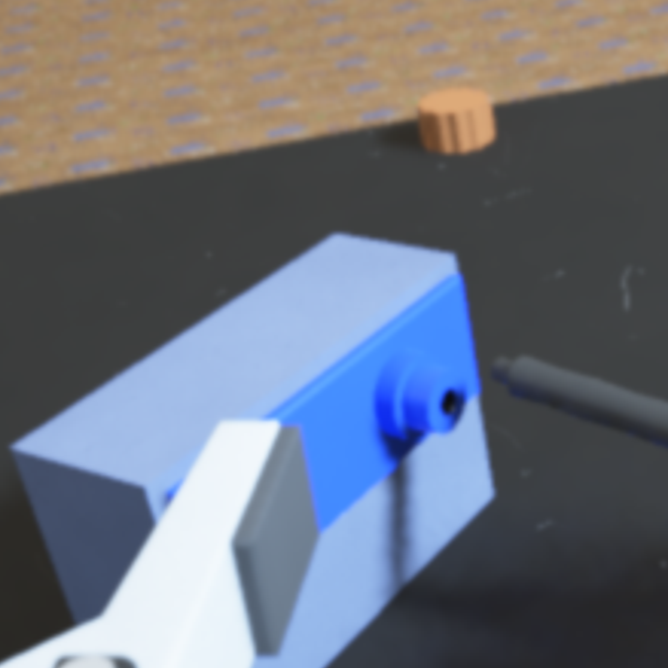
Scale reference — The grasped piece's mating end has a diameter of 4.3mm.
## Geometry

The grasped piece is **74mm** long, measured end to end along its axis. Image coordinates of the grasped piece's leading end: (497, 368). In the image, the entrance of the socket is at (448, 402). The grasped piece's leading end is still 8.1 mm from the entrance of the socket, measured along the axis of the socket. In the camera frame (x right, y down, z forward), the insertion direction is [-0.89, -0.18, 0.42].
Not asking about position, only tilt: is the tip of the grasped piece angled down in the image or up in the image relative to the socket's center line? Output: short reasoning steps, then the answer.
Tip at (497, 368)
30 mm back along its center line: (641, 416)
If it were straight, that would be at (647, 400)
The difference has a component of 17.2 px down in the image
At about 5.97 px/mm, that's 17.2 / 5.97 = 2.9 mm
Its back end leans asin(2.9 / 30) = 6° that way, so its tip points up in the image
So: up
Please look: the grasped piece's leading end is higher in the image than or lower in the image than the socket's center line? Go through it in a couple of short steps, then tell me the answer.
Tip at (497, 368), socket at (448, 402)
Gap along the axis ≈ 8.1 mm
Pushed straight in, it lands at (459, 360)
Its miss has a component of 42.7 px up in the image
Scale that way ≈ 5.6 px/mm
Offset = 42.7 / 5.6 = 7.6 mm
So: higher
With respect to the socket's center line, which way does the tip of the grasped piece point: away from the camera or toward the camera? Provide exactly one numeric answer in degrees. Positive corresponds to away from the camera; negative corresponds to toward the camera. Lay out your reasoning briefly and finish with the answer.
Tip at (497, 368)
30 mm back along its center line: (641, 416)
If it were straight, that would be at (647, 400)
The difference has a component of 1.4 px toward the camera
At about 2.56 px/mm, that's 1.4 / 2.56 = 0.5 mm
Its back end leans asin(0.5 / 30) = 1° that way, so its tip points away from the camera
So: 1
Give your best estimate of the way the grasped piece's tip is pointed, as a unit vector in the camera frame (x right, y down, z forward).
[-0.86, -0.27, 0.44]
